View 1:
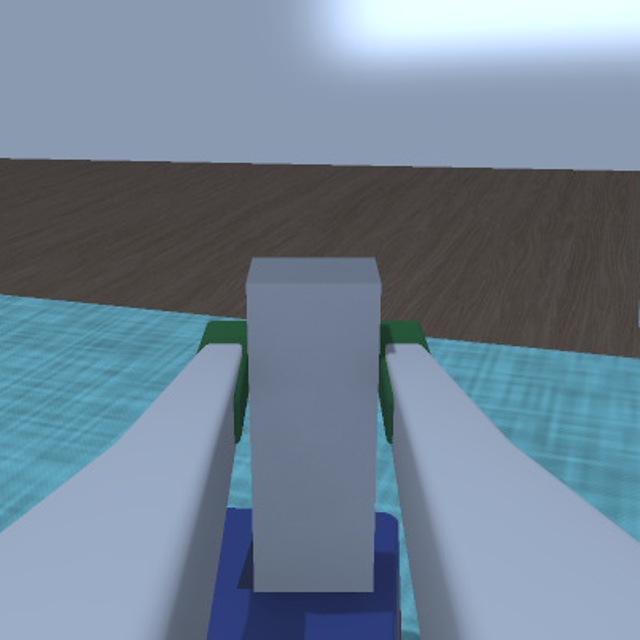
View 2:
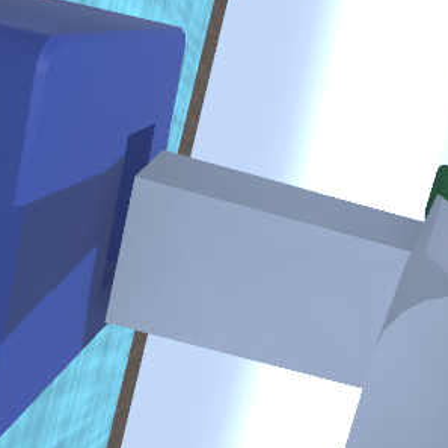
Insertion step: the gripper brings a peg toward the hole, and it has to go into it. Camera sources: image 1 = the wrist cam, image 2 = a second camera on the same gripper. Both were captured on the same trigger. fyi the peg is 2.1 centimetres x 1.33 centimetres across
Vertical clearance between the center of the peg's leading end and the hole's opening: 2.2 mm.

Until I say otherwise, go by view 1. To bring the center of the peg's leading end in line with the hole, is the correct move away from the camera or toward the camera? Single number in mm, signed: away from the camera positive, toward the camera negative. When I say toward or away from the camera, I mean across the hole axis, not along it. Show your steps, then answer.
View 1: tip at [313, 566], hole at [300, 565]
View 2: tip at [134, 233], hole at [129, 204]
Let g be the gap along the axis, d the offset away from view 1's camera, and s the offset to the right in view 1
s ≈ 2.5 mm
In view 1 it looks -0.5 mm out along the axis: 0.78 g + 0.62 d - 0.01 s = -0.5
In view 2 it looks 1.6 mm out along the axis: 0.97 g + 0.2 d + 0.09 s = 1.6
Solving: g = 2.1 mm, d = -3.4 mm
Answer: 3.4
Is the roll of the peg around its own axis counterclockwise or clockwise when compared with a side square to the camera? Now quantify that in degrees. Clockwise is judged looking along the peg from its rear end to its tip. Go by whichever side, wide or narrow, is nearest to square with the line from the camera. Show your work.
Across its tip, its midline runs from [256, 566] to [370, 566]
Square to the camera, that would run from [256, 566] to [370, 566]
So it's rolled about 0°
Answer: 0°
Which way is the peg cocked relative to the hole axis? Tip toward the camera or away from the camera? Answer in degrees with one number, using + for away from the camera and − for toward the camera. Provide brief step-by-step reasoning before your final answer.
If it were straight, the peg would be seen about 51° from end-on
It's seen about 51° from end-on
Its rear end leans 51 - 51 = 0°
Answer: 0
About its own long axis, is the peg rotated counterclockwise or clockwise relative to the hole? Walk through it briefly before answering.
Across its tip, its midline runs from [256, 566] to [370, 566]
Matched to the hole, that would run from [257, 562] to [370, 571]
So it's rolled about 7° counterclockwise
Answer: counterclockwise
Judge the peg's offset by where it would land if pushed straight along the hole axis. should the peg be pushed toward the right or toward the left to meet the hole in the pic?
toward the left
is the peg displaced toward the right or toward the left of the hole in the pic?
toward the right
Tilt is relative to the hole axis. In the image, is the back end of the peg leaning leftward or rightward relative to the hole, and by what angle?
Rightward, 3°
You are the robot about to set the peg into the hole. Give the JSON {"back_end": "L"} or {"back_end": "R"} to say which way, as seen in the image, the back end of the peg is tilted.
{"back_end": "R"}
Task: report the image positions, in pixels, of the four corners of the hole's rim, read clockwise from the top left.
[251, 539], [359, 543], [354, 593], [236, 588]
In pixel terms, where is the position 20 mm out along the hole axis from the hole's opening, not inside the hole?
[294, 473]
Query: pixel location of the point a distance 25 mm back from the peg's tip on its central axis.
[313, 447]
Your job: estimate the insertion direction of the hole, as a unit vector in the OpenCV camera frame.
[0.05, 0.95, 0.29]
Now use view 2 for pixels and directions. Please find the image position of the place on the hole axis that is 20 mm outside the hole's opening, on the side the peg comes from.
[270, 235]
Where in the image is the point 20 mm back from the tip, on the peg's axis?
[276, 271]
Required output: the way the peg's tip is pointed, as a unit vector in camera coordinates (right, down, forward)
[-0.96, -0.27, -0.08]
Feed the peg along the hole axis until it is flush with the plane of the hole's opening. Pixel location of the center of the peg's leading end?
[118, 230]
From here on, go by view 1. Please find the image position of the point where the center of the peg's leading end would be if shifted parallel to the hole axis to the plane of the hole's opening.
[314, 576]
